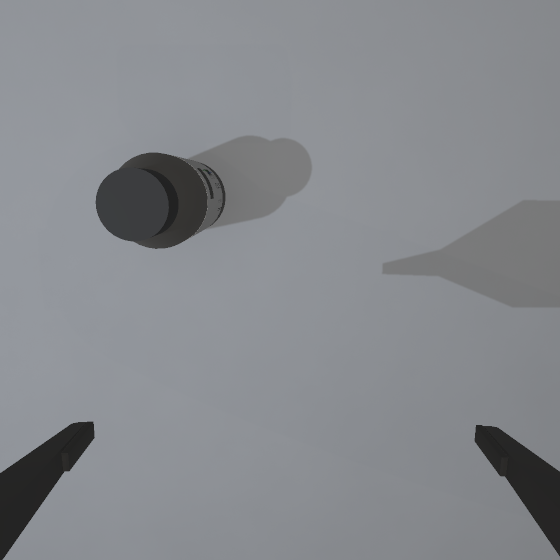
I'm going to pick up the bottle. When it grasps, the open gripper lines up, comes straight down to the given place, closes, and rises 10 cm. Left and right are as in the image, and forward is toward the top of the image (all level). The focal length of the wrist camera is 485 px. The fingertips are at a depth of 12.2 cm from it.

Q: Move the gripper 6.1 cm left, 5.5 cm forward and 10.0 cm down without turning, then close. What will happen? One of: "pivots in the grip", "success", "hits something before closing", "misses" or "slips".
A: success
